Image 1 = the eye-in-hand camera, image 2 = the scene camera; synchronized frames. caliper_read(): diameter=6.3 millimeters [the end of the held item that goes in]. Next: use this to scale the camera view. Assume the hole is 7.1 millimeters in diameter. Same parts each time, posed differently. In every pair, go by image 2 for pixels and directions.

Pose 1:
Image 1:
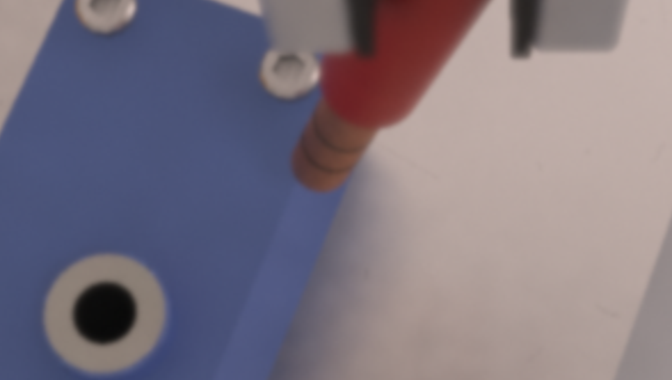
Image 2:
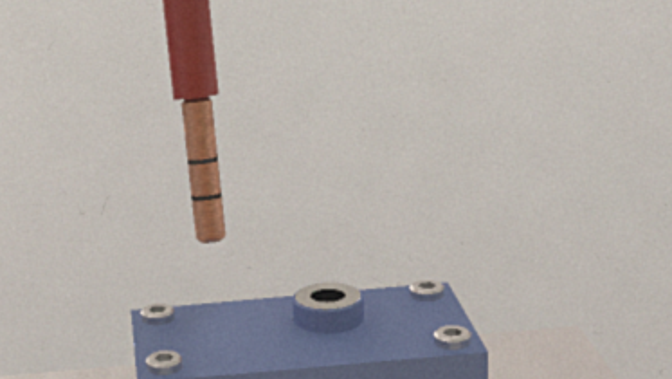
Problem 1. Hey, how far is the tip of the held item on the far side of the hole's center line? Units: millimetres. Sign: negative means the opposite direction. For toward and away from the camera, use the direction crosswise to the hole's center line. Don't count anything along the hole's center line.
14.4
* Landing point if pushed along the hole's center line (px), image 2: (213,273)

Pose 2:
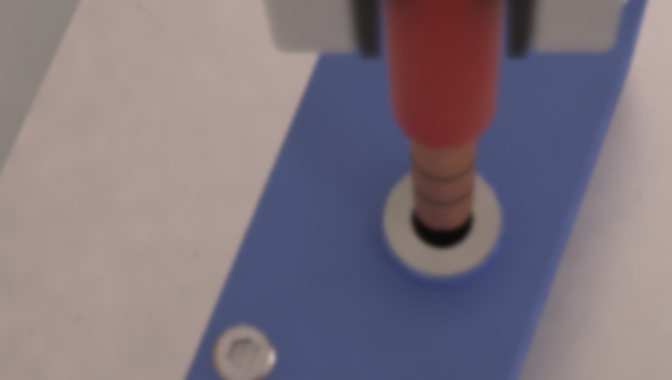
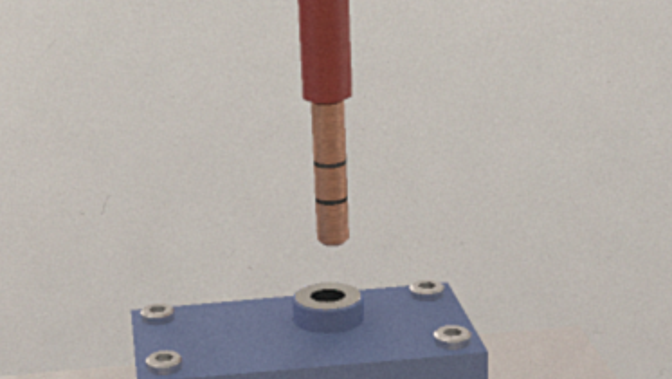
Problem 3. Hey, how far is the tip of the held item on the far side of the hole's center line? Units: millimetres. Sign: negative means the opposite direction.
0.9
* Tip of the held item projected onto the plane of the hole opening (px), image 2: (334,293)

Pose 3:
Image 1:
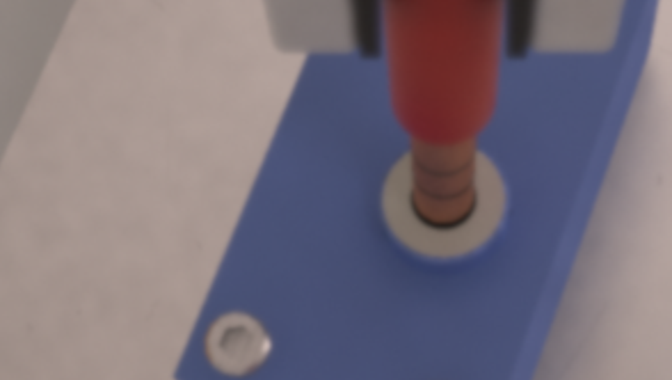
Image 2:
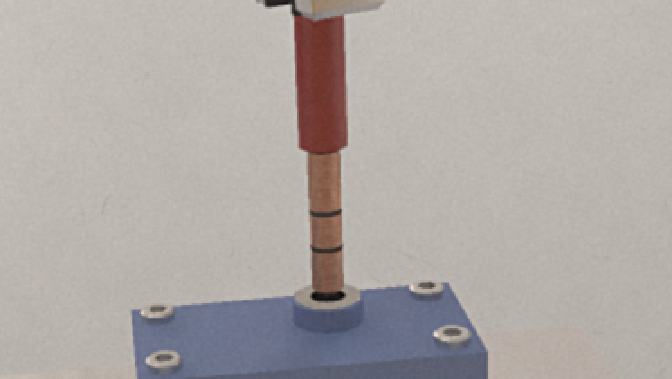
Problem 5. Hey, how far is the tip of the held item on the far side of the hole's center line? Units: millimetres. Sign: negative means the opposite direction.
0.1
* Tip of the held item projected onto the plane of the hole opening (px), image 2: (328,295)
